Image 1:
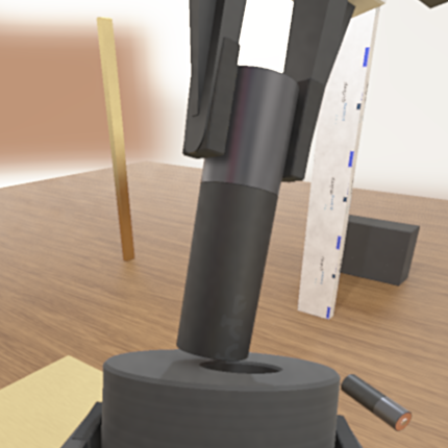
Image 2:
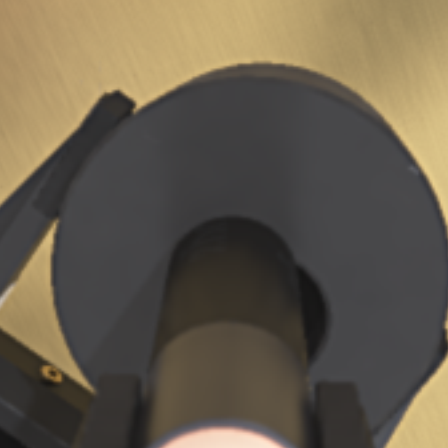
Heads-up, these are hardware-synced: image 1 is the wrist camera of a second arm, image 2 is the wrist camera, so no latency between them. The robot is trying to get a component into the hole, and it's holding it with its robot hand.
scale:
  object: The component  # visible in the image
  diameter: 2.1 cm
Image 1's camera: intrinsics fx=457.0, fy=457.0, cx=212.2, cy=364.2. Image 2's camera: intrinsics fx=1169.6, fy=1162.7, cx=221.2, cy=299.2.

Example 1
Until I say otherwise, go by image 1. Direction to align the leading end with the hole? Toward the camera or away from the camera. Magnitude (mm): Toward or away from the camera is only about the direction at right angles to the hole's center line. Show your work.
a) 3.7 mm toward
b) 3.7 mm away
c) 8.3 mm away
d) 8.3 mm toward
Image 1: leading end at [212, 351], hole at [240, 366]
Image 2: leading end at [232, 276], hole at [260, 319]
Let g be the gap along the axis, d the offset away from image 1's camera, and s the offset to the right in image 1
s ≈ -8.3 mm
In image 1 it looks 3.8 mm out along the axis: 0.99 g + 0.15 d = 3.8
In image 2 it looks -6.1 mm out along the axis: 0.26 g - 0.85 d + 0.46 s = -6.1
Solving: g = 3.3 mm, d = 3.7 mm
=> a
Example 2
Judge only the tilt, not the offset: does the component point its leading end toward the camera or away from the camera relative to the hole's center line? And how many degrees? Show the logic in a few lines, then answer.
If it were straight, the component would be seen about 83° from end-on
It's seen about 78° from end-on
Its tail end leans 83 - 78 = 5° toward the camera, so its leading end points away from the camera
=> Away, 5 degrees
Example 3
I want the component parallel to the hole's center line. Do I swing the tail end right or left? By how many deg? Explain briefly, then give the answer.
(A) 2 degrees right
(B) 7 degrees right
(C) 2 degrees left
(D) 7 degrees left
Leading end at [212, 351]
50 mm back along its center line: [243, 166]
If it were straight, that would be at [221, 167]
The difference has a component of 22.2 px right
At about 3.77 px/mm, that's 22.2 / 3.77 = 5.9 mm
Its tail end leans asin(5.9 / 50) = 7° that way, so its leading end points left
=> D
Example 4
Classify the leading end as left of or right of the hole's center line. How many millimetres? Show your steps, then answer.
Leading end at [212, 351], hole at [240, 366]
Gap along the axis ≈ 3.3 mm
Pushed straight in, it lands at [211, 363]
Its miss has a component of 29.4 px left
Scale that way ≈ 3.53 px/mm
Offset = 29.4 / 3.53 = 8.3 mm
=> Left, 8.3 mm
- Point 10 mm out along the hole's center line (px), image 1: [242, 330]
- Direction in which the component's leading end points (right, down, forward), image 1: [-0.16, 0.96, 0.23]
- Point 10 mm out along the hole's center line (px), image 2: [258, 335]
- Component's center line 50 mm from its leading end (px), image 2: [226, 420]
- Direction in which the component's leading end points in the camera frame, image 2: [0.02, -0.37, 0.93]
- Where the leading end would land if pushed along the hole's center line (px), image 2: [233, 272]
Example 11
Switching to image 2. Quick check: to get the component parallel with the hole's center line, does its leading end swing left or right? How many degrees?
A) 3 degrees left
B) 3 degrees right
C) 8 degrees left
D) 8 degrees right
B
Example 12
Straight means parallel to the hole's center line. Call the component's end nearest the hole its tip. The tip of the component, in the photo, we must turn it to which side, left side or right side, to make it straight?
right
